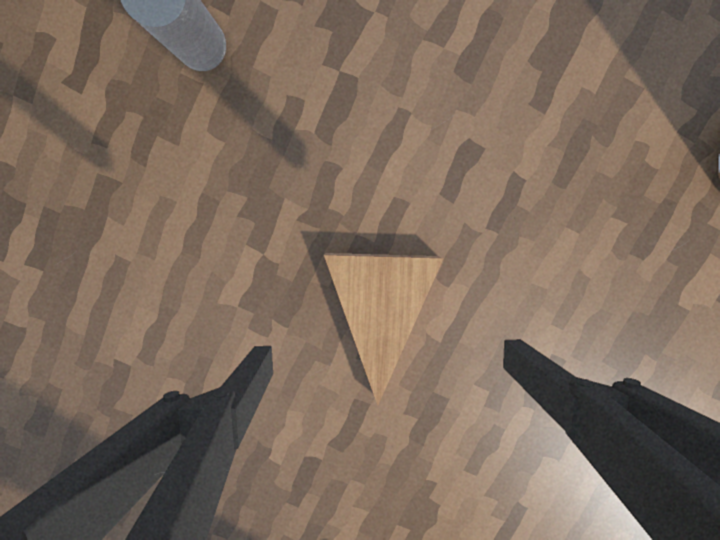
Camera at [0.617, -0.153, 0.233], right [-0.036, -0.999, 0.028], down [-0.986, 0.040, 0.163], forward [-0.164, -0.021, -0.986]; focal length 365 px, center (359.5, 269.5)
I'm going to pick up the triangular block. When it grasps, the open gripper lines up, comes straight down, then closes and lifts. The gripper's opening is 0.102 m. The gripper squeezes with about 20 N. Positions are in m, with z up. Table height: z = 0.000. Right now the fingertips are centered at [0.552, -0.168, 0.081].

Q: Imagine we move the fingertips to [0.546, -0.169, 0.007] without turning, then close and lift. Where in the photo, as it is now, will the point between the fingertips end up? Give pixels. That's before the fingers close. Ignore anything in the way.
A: [378, 319]

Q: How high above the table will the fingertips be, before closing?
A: 0.007 m

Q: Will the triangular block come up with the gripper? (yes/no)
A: yes
